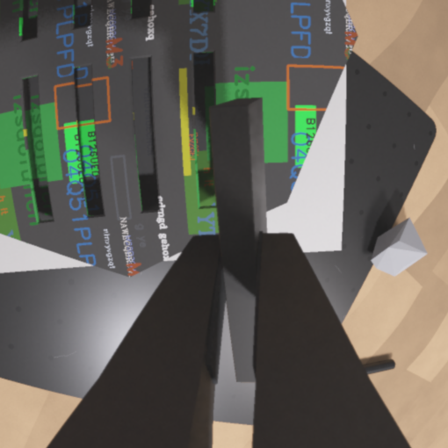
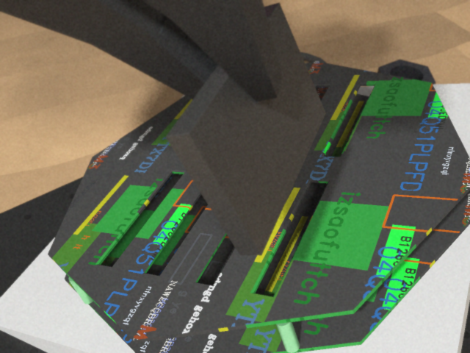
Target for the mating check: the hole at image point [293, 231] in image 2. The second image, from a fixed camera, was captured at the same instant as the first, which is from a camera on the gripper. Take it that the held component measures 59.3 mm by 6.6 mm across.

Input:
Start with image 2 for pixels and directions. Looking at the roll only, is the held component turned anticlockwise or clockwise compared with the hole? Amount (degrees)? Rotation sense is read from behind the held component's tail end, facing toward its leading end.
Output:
Anticlockwise, 1°

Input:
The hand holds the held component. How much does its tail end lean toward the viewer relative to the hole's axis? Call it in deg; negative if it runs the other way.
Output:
-1

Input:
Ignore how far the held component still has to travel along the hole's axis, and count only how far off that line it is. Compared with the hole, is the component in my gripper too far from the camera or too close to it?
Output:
It's too close to the camera.

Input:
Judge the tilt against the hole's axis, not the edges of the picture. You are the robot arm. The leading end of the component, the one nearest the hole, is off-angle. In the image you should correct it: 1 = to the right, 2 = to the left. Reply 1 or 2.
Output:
2

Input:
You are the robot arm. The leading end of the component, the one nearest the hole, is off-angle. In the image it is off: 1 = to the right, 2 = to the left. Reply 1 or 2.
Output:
1
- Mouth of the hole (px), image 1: [205, 130]
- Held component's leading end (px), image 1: [254, 203]
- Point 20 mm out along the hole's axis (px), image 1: [201, 133]
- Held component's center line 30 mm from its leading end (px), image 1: [244, 246]
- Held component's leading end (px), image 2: [287, 177]
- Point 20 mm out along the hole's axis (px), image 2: [281, 189]
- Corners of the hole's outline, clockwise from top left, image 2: [310, 179], [328, 180], [272, 295], [252, 291]
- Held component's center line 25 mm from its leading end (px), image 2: [252, 107]
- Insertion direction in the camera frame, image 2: [0.28, 0.78, 0.56]
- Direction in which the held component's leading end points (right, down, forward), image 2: [0.42, 0.74, 0.52]
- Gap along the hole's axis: 42.7 mm
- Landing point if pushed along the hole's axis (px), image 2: [316, 276]
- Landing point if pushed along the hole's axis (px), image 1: [247, 177]

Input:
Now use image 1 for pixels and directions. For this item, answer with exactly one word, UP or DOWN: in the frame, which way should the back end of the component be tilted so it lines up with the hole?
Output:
UP
